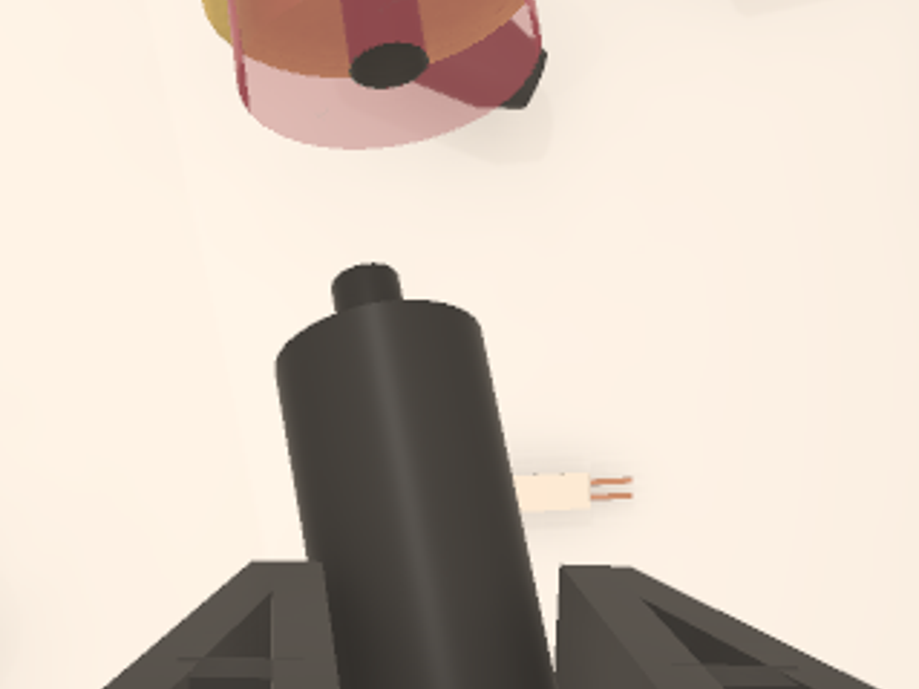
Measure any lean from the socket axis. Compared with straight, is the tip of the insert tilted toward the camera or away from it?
The tip is tilted 2° away from the camera.
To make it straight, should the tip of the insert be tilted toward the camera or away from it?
The tip should be tilted 2° toward the camera.
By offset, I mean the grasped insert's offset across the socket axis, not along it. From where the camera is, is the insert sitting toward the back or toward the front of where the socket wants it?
back
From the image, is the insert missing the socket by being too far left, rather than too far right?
Yes
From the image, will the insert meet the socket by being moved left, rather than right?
No
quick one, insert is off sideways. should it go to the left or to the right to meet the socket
to the right
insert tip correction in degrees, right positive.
2
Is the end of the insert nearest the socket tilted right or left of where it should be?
left
